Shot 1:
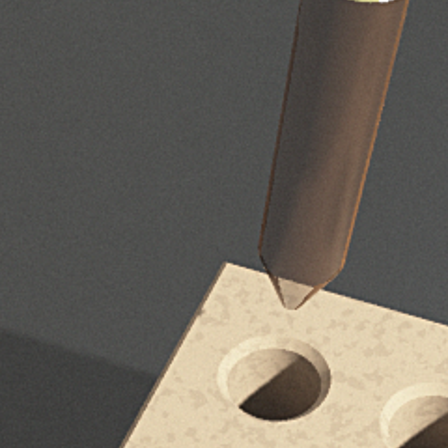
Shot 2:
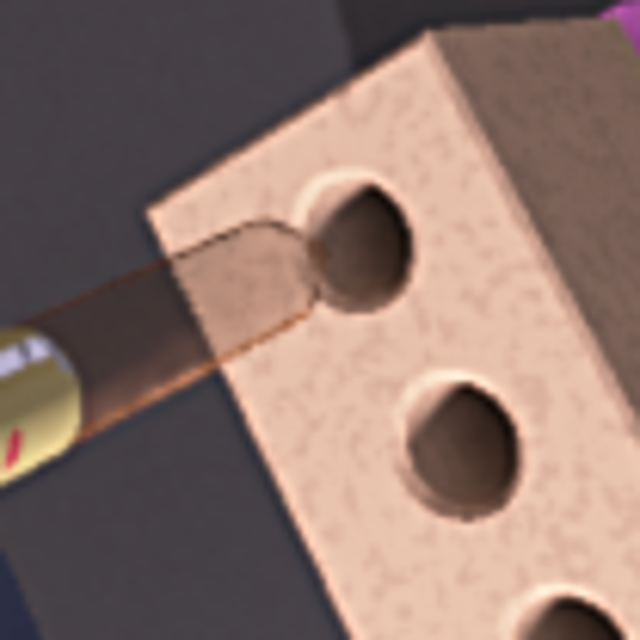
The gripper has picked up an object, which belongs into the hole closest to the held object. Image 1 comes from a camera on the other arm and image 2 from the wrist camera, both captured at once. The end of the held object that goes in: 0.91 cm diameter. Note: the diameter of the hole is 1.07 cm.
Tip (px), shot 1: (291, 301)
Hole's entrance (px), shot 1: (274, 377)
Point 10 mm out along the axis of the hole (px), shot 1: (275, 317)
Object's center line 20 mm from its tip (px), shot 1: (318, 171)
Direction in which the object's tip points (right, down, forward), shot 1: [-0.13, 0.56, 0.82]
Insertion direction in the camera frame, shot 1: [-0.03, 0.62, 0.79]
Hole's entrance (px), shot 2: (351, 241)
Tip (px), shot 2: (315, 251)
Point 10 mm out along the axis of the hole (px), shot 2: (294, 252)
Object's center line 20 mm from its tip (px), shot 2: (197, 309)
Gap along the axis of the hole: 1.06 cm
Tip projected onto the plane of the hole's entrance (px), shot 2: (376, 239)
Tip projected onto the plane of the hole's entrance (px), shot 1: (289, 365)

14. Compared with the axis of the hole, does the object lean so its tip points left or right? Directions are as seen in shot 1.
Left

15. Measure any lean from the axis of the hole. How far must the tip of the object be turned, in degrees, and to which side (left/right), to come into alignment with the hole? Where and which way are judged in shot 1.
6 degrees, right

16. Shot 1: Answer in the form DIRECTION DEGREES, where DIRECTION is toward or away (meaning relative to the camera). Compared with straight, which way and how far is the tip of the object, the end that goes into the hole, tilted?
away 3

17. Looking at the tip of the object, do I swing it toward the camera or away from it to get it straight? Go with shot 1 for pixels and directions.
Toward

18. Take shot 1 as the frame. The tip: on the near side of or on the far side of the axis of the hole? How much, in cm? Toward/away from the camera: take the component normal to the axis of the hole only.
0.18 cm to the far side

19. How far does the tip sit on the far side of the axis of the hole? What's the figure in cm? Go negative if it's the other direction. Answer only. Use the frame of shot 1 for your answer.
0.18
